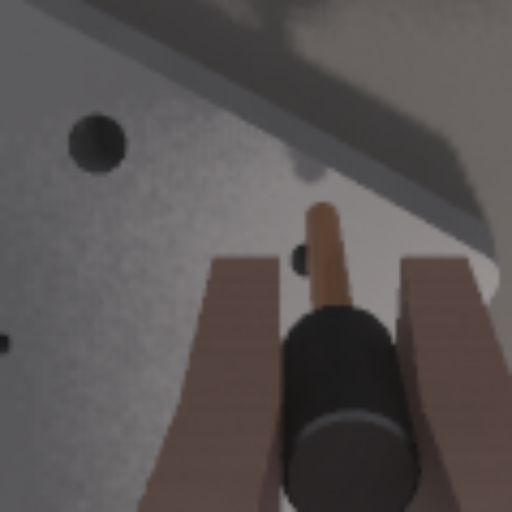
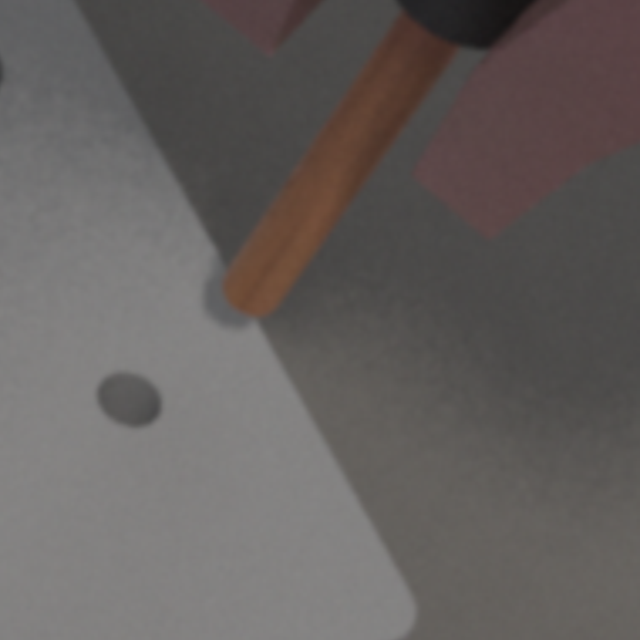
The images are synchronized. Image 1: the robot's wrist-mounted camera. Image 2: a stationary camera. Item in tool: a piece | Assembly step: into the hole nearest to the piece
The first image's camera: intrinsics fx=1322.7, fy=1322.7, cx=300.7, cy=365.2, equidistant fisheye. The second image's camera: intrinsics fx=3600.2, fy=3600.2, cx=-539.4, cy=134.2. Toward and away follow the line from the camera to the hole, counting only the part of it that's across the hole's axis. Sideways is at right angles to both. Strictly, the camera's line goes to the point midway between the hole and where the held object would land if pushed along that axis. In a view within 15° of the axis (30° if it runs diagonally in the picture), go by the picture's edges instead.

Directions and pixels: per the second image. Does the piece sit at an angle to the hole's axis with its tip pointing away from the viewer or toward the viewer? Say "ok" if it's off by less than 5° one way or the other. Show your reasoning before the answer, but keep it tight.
If it were straight, the piece would be seen about 40° from end-on
It's seen about 32° from end-on
Its tail end leans 40 - 32 = 8° toward the viewer, so its tip points away from the viewer
Answer: away
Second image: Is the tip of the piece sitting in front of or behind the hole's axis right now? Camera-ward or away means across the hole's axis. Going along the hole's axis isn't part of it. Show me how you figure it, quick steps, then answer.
The second image: tip at [249, 291], hole at [129, 399]
The first image: tip at [321, 217], hole at [308, 260]
Let g be the gap along the axis, d the offset away from the second image's camera, and s the offset to the right in the second image
s ≈ 4.8 mm
In the second image it looks 10.5 mm out along the axis: 0.61 g + 0.79 d - 0.01 s = 10.5
In the first image it looks -5.6 mm out along the axis: 0.25 g - 0.73 d - 0.63 s = -5.6
Solving: g = 8.8 mm, d = 6.5 mm
Answer: behind
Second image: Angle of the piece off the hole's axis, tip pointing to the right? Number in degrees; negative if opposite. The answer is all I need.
-5
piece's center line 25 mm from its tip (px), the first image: [329, 287]
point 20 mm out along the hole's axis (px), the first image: [290, 299]
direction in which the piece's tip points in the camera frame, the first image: [-0.02, -0.41, 0.91]
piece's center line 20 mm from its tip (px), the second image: [341, 159]
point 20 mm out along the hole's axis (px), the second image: [198, 235]
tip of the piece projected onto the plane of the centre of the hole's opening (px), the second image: [218, 361]
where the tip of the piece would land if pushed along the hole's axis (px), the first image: [328, 204]
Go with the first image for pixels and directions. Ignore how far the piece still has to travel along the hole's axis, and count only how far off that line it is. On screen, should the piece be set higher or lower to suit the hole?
lower
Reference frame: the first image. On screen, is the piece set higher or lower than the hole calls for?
higher
